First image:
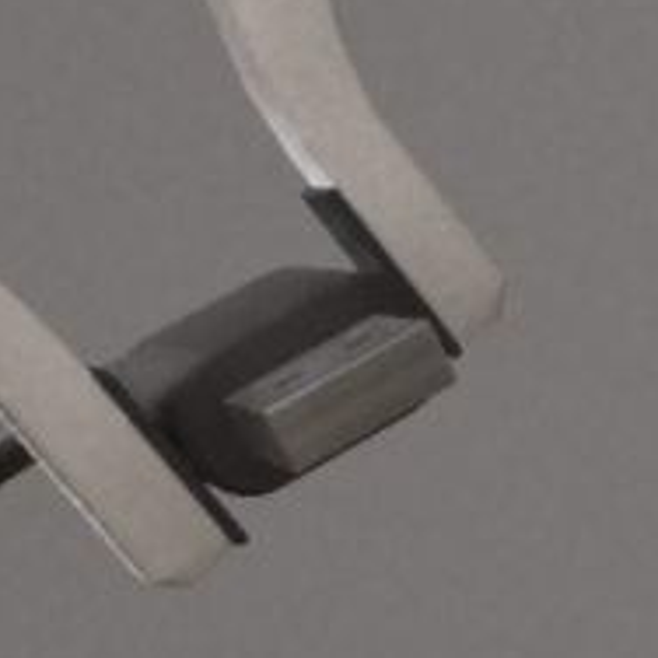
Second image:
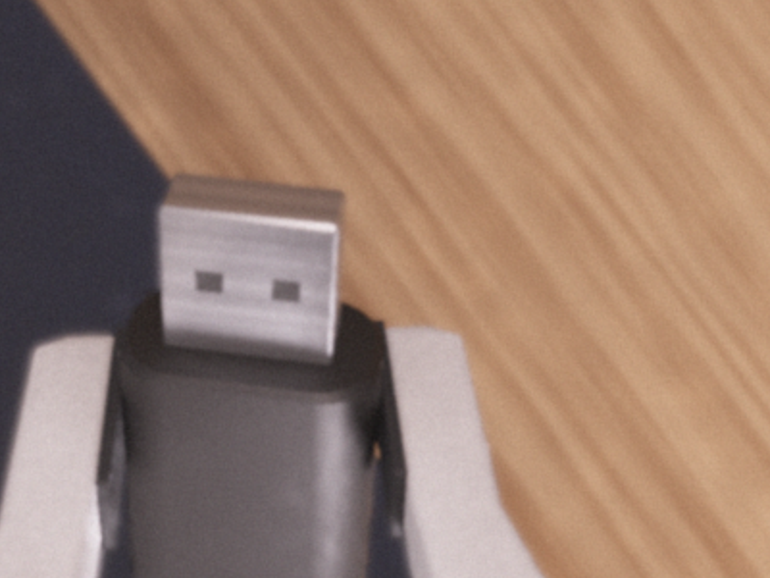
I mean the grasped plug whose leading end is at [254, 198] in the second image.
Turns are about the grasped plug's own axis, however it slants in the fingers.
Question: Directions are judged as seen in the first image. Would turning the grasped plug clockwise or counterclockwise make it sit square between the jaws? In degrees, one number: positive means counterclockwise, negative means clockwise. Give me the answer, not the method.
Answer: 11
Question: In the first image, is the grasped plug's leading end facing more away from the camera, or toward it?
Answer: Toward
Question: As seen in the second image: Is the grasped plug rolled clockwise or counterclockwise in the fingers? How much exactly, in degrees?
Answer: Clockwise, 11 deg
